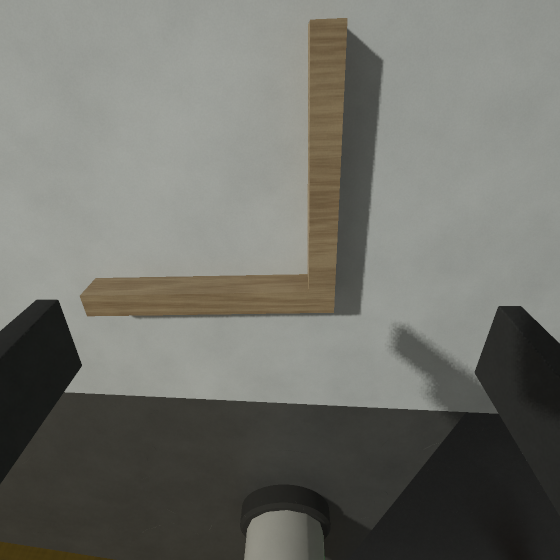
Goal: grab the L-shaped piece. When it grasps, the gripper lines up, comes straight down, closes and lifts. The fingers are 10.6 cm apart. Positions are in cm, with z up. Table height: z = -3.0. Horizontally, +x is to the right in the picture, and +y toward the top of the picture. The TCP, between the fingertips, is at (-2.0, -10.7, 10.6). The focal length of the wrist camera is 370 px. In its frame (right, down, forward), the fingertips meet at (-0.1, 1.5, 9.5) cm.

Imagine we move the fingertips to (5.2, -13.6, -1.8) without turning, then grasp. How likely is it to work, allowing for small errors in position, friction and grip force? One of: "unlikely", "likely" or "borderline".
unlikely

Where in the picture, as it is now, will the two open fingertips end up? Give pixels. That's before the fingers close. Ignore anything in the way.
(315, 240) and (500, 242)

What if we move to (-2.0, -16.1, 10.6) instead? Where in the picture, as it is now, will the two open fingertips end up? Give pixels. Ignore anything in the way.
(117, 461) and (439, 469)

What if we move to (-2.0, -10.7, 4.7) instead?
(147, 240) and (416, 243)

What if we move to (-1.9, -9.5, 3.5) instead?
(154, 199) and (418, 201)

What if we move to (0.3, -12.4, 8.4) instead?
(188, 335) and (513, 340)

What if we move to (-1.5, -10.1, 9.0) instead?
(109, 280) and (484, 285)
